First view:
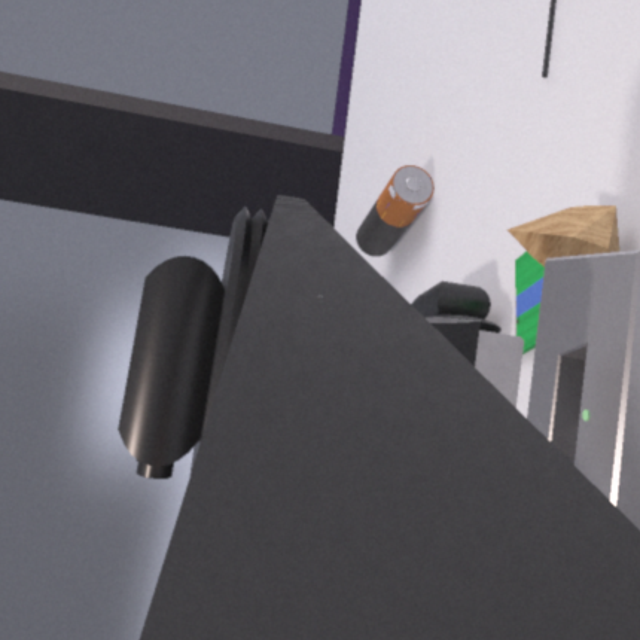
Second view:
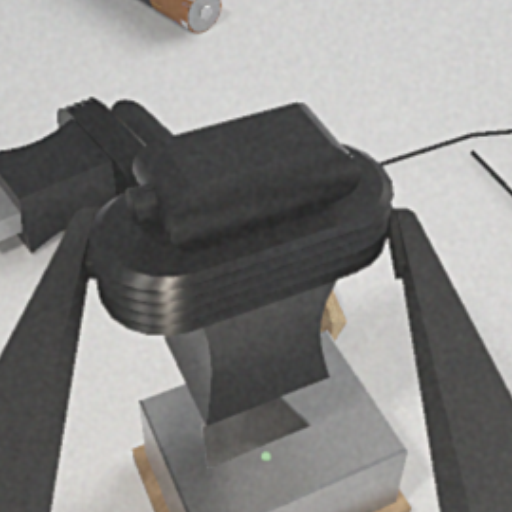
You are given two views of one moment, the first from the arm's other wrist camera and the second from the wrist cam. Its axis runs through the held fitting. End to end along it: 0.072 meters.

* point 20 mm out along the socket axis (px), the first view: (468, 395)
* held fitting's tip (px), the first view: (506, 400)
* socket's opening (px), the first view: (565, 408)
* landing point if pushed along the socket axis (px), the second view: (245, 418)
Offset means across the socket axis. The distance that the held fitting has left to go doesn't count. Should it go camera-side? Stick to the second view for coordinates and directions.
Yes.
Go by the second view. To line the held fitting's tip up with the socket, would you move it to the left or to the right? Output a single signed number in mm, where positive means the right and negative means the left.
+1
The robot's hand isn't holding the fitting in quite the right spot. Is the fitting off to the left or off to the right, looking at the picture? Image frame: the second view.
It's off to the left.
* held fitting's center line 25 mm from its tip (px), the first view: (383, 383)
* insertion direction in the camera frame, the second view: [-0.01, 0.76, 0.65]
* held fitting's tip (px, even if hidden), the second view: (245, 389)
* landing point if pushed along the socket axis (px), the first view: (560, 407)
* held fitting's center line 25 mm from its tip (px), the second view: (245, 318)
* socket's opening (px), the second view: (250, 426)
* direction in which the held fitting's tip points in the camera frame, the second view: [-0.01, 0.76, 0.65]
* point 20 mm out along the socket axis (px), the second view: (250, 374)
